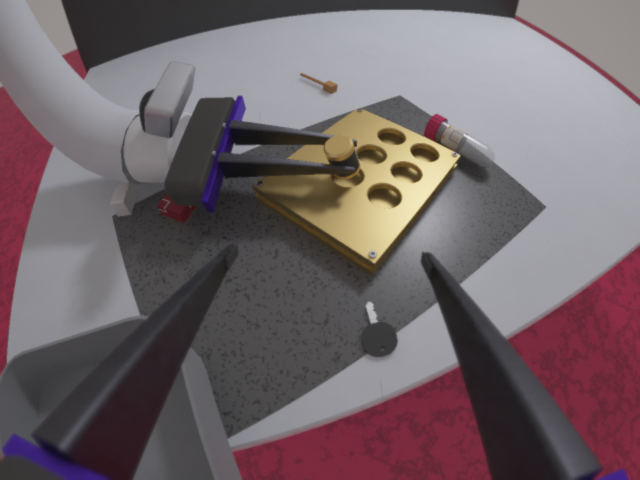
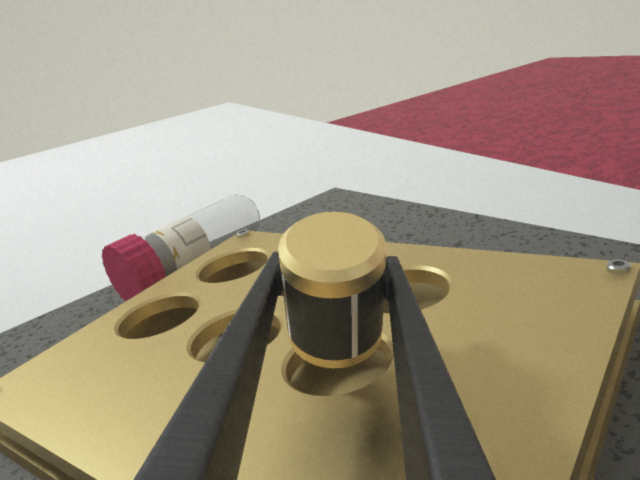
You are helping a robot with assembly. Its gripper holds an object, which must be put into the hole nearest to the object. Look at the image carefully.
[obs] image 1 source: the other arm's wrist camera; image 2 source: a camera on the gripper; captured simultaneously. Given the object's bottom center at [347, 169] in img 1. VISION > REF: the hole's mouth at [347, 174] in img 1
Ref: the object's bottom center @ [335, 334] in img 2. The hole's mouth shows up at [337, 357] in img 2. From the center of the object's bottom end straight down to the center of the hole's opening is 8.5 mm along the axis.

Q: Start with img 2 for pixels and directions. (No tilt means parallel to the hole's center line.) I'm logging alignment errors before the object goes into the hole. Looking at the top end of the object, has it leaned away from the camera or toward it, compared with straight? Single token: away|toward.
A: toward
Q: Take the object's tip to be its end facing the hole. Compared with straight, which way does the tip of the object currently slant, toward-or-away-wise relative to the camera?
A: Away from the camera
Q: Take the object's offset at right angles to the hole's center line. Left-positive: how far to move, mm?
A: 1.0 mm
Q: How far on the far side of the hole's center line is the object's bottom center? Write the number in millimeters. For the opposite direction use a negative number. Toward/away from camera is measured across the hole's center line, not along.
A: -1.1
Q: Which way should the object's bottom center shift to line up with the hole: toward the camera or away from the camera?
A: away
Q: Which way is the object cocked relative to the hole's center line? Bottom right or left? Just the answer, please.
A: left
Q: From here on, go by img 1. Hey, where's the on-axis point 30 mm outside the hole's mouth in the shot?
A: [349, 150]
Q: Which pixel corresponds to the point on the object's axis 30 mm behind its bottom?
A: [339, 148]
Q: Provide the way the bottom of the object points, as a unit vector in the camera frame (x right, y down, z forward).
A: [0.30, 0.45, 0.84]
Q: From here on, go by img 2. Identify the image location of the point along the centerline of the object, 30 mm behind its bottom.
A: [332, 255]
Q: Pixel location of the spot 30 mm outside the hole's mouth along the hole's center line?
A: [316, 267]
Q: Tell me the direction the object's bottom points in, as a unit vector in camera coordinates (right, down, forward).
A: [0.04, 0.77, 0.63]
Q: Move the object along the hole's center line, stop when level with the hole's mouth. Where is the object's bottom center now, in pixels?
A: [340, 359]
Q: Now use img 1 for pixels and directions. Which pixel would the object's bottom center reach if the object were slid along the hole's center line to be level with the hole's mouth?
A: [346, 175]
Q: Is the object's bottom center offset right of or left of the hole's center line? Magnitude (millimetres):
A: left, 0.9 mm
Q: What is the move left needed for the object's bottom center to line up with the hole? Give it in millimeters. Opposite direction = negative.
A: -0.9
